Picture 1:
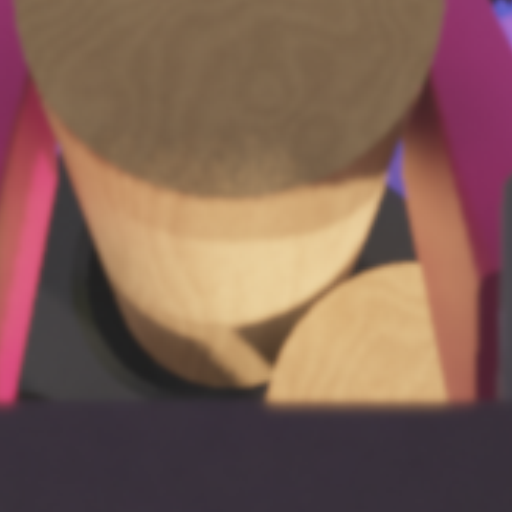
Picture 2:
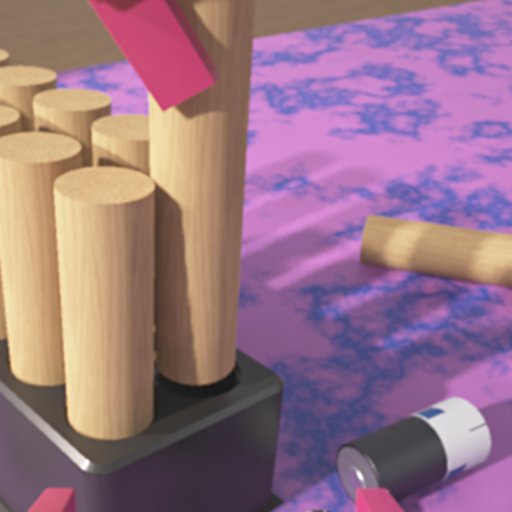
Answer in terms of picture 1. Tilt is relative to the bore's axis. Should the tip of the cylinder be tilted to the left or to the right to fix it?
The tip should be tilted to the right.
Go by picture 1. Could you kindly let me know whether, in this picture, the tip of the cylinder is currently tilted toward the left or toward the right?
The tip is tilted toward the left.
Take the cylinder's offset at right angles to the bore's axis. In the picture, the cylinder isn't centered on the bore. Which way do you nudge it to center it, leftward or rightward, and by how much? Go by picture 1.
Leftward, 4.9 mm
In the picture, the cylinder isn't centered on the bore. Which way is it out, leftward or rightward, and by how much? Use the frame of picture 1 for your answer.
Rightward, 4.9 mm
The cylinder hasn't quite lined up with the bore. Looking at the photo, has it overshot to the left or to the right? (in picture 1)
It has overshot to the right.
